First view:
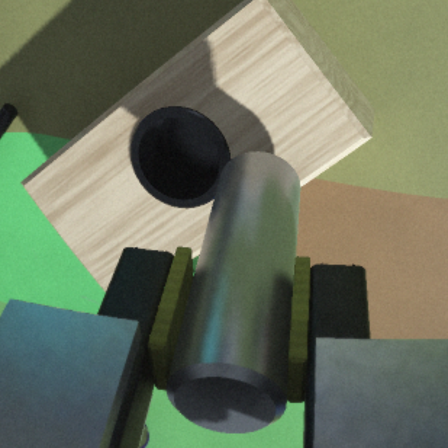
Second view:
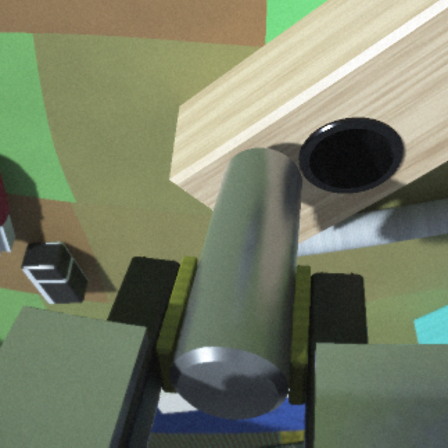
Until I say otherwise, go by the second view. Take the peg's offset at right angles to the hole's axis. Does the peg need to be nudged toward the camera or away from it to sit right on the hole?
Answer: Away from it

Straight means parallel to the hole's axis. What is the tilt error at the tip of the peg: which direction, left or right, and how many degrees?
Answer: Right, 5°

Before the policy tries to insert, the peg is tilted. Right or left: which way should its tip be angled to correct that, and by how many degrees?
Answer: Left, 5 degrees

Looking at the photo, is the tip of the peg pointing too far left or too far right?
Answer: It's pointing too far right.

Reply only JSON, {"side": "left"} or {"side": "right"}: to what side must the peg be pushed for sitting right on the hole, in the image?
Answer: {"side": "right"}

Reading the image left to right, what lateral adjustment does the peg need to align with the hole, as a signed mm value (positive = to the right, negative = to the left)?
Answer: +18.9 mm

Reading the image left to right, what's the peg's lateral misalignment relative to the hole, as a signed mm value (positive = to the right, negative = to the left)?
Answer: -18.9 mm

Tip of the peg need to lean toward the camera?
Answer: Yes
